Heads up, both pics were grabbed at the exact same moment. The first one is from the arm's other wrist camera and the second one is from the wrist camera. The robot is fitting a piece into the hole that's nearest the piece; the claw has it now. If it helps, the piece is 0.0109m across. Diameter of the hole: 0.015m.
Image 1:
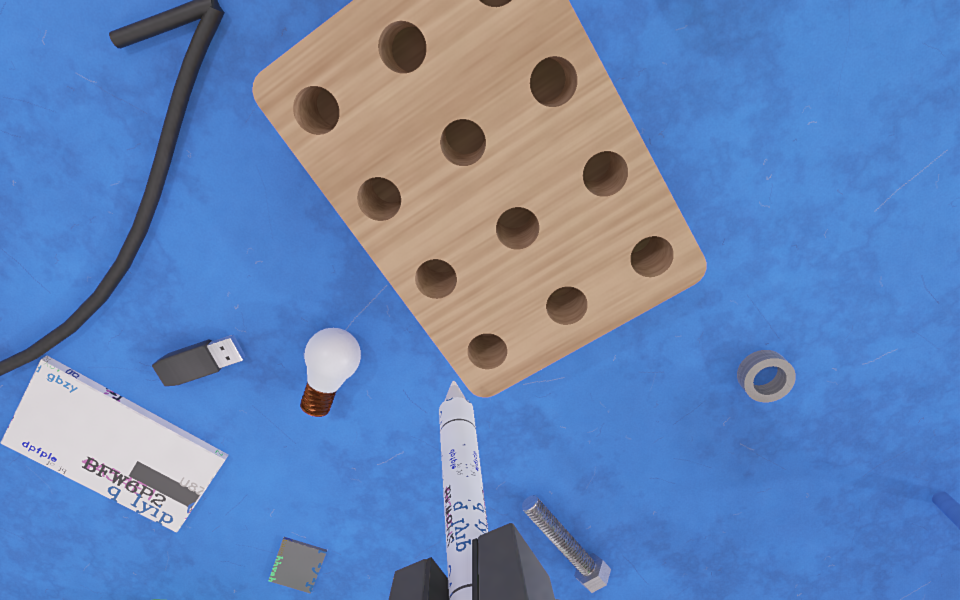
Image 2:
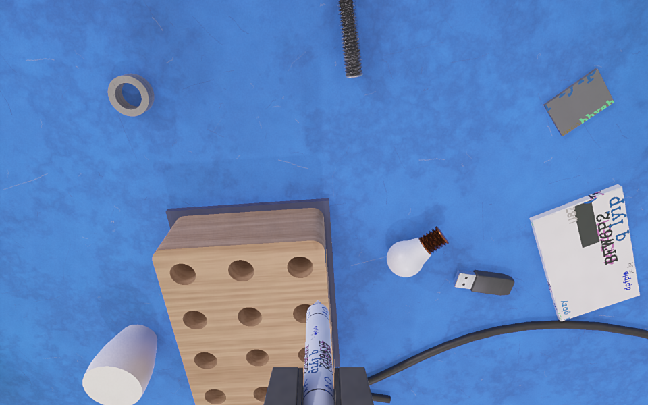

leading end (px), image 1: (453, 382)
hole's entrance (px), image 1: (487, 351)
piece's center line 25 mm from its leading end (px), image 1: (458, 436)
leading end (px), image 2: (317, 301)
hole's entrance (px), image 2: (300, 267)
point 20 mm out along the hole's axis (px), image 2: (298, 289)
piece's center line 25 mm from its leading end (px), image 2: (318, 325)
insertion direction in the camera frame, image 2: [0.00, -0.44, 0.90]
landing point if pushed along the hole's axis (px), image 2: (317, 275)
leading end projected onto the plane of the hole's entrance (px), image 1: (456, 351)
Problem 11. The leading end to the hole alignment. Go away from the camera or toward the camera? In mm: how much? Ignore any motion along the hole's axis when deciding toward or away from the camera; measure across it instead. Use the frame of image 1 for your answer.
1 mm toward
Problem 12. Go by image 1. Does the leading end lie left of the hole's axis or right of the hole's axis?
left
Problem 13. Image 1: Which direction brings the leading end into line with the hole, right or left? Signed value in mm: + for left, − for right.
-12
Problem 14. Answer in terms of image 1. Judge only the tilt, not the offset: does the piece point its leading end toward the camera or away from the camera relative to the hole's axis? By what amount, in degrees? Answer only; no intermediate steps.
11° toward
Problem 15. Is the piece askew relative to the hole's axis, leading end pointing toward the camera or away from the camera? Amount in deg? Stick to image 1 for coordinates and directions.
11° toward
